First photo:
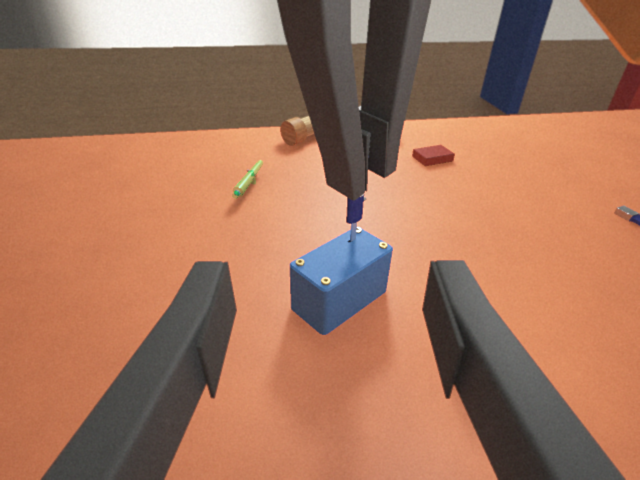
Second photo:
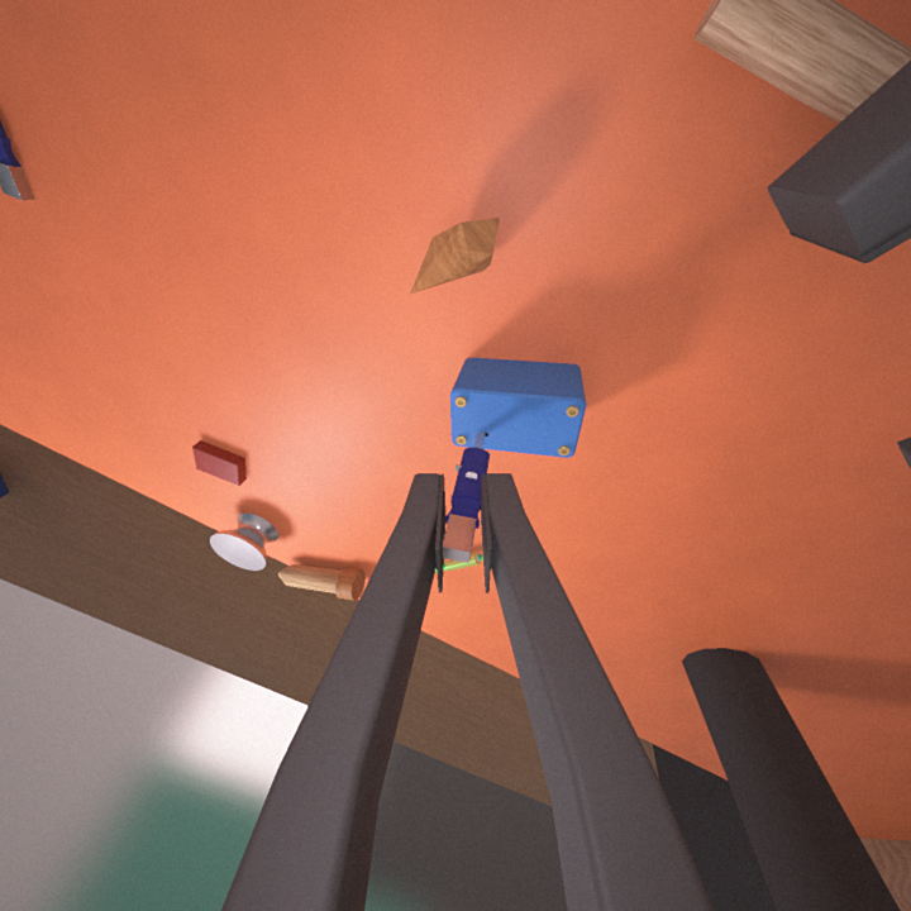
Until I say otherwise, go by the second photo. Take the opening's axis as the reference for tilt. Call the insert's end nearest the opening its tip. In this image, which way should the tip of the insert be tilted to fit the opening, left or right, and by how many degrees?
Right, 2 degrees
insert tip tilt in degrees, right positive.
-2
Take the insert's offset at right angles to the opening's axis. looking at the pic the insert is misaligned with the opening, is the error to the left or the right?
to the left
